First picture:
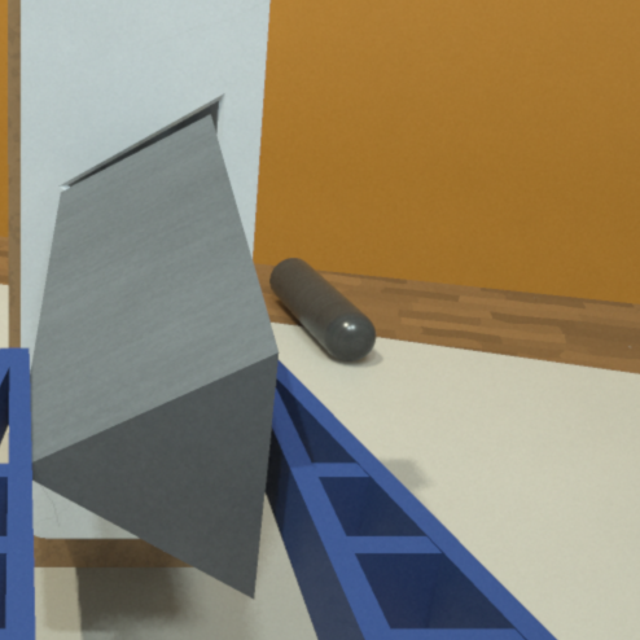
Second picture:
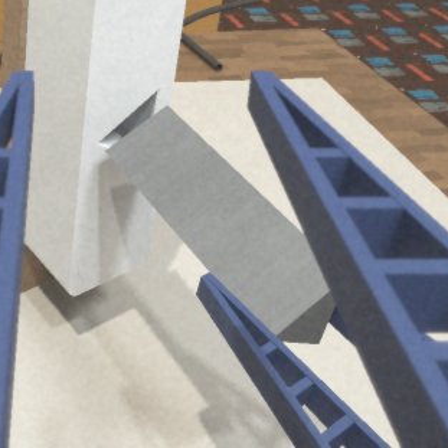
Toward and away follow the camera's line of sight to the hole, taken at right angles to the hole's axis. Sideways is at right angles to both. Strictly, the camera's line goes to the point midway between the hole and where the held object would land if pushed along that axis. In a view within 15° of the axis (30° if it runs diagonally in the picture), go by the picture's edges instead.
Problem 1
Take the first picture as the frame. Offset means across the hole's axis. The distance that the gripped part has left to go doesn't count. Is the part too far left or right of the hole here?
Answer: left
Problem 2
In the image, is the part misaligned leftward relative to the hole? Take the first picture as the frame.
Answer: Yes
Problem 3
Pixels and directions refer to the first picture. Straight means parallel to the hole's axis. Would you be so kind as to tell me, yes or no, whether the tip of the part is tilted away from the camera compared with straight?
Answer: No
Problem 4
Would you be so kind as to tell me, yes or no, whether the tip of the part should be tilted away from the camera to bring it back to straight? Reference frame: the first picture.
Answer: Yes
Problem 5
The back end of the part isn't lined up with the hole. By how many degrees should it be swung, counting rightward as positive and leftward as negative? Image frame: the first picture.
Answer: +7°
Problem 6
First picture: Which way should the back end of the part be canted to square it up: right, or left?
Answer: It should be canted right.
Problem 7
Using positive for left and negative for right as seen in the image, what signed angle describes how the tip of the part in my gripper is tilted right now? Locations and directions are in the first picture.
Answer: -7°
